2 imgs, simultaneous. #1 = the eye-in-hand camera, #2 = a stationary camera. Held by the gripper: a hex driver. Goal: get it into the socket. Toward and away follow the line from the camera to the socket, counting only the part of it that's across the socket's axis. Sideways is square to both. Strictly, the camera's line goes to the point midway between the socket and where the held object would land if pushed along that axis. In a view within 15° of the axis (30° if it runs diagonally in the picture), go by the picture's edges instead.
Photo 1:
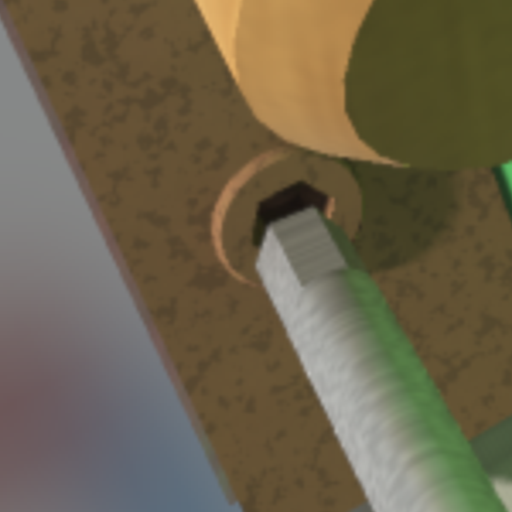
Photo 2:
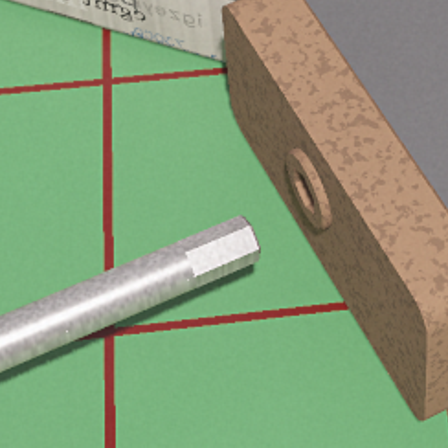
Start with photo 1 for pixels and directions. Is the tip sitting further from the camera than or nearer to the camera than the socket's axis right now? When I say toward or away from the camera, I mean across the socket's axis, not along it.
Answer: Nearer

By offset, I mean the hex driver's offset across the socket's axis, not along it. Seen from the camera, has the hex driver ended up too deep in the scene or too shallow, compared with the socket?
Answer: Too shallow

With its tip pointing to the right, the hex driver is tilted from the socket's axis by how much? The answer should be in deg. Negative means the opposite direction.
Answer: +1

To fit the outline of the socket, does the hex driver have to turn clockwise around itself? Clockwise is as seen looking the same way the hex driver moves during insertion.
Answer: No

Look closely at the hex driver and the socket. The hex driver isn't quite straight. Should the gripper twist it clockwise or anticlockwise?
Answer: anticlockwise
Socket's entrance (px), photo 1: (292, 221)
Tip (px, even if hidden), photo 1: (298, 245)
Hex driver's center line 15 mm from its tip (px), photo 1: (353, 348)
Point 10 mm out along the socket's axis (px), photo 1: (326, 280)
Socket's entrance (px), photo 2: (304, 191)
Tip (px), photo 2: (252, 236)
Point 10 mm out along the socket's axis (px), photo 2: (241, 218)
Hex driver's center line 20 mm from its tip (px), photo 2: (118, 293)
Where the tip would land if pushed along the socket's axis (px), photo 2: (316, 208)
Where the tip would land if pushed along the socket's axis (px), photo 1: (265, 186)

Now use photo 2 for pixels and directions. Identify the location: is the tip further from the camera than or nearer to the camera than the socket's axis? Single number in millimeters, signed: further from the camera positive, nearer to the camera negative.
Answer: -3.0
